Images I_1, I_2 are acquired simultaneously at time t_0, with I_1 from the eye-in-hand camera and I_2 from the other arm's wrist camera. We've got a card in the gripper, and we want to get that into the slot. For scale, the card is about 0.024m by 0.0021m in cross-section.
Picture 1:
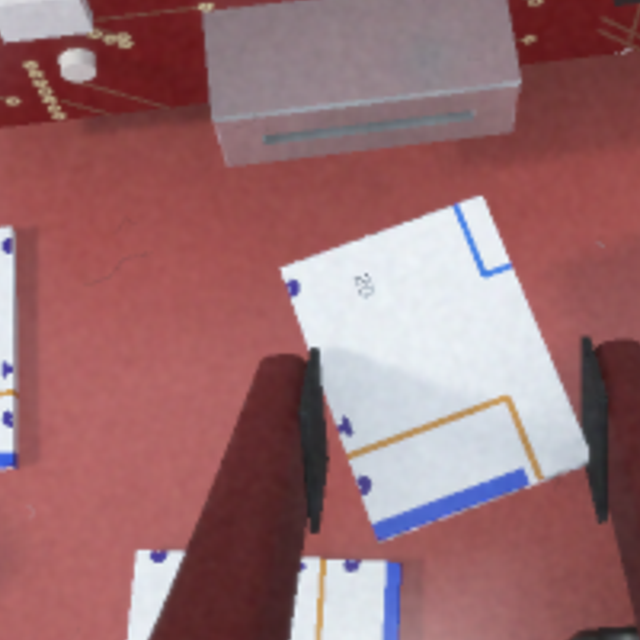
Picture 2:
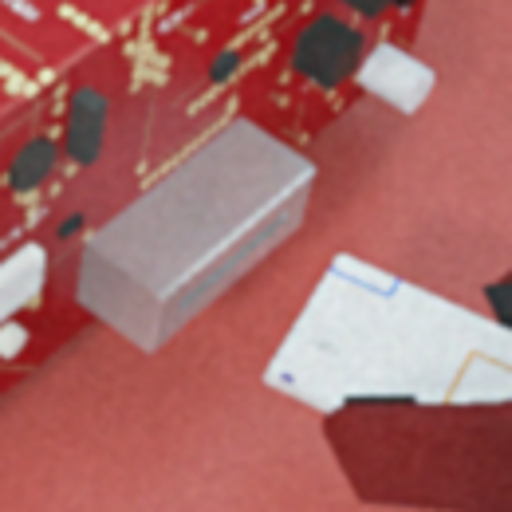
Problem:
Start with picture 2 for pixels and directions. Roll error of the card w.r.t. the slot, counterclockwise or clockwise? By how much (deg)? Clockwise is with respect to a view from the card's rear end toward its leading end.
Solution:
Counterclockwise, 2°
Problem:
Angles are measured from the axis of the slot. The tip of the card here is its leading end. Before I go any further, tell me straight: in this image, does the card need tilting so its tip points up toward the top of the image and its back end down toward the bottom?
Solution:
Yes
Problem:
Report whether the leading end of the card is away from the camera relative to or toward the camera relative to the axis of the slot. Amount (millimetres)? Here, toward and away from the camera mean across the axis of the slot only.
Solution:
Away, 1.1 mm
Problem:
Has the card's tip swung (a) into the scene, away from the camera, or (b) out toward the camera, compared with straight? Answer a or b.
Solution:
b
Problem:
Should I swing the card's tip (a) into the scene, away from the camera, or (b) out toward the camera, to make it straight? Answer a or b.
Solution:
a
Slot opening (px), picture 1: (368, 127)
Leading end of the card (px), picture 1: (381, 234)
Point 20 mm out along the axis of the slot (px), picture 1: (390, 292)
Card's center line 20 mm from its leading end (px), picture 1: (445, 397)
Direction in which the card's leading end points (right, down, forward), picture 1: [-0.34, -0.89, 0.32]
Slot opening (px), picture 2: (234, 260)
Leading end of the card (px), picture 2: (303, 316)
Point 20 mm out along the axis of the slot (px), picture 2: (348, 340)
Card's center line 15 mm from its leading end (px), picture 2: (402, 363)
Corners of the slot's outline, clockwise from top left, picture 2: (180, 301), (288, 209), (286, 220), (178, 312)
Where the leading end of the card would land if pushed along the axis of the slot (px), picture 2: (232, 267)
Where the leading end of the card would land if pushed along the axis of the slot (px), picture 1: (368, 133)
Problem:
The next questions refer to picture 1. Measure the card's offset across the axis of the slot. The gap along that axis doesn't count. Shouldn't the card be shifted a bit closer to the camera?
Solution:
Yes
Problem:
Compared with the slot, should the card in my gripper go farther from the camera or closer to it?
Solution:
It should go closer to the camera.
